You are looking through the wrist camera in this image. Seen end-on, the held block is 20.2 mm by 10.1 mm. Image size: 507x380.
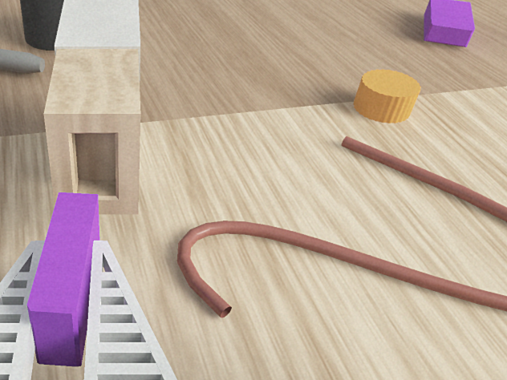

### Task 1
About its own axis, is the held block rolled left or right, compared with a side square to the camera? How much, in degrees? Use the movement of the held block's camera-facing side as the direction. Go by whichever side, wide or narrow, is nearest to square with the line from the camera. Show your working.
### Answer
Across its tip, its midline runs from x=65, y=220 to x=96, y=221
Square to the camera, that would run from x=65, y=217 to x=96, y=224
So it's rolled about 12° left
Answer: Left, 12 degrees
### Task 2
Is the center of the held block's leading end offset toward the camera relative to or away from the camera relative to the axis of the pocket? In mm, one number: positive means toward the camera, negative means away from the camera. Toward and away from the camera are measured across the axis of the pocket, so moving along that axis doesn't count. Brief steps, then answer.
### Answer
Tip at x=80, y=220, pocket at x=94, y=168
Gap along the axis ≈ 9.1 mm
Pushed straight in, it lands at x=82, y=198
Its miss has a component of 30.8 px away from the camera
Scale that way ≈ 2.81 px/mm
Offset = 30.8 / 2.81 = 11.0 mm
Answer: -11.0
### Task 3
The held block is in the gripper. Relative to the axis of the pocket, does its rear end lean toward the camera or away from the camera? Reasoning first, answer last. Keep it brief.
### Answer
If it were straight, the held block would be seen about 44° from end-on
It's seen about 42° from end-on
Its rear end leans 44 - 42 = 2° toward the camera, so its tip points away from the camera
Answer: Toward
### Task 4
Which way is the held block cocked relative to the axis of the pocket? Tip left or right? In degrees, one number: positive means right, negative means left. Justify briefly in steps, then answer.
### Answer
Tip at x=80, y=220
30 mm back along its center line: x=61, y=309
If it were straight, that would be at x=72, y=313
The difference has a component of 11.4 px left
At about 4.48 px/mm, that's 11.4 / 4.48 = 2.5 mm
Its rear end leans asin(2.5 / 30) = 5° that way, so its tip points right
Answer: 5
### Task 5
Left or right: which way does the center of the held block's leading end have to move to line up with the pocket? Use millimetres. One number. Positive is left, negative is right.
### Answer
-2.6
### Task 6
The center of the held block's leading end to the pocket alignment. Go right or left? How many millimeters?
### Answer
Right, 2.6 mm
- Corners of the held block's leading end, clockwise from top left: x=62, y=192, x=95, y=194, x=97, y=246, x=67, y=244
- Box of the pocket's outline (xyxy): [71, 135, 115, 197]
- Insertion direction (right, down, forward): [0.00, -0.67, 0.74]
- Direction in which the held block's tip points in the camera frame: [0.08, -0.63, 0.77]
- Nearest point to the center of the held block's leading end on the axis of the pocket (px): x=93, y=190
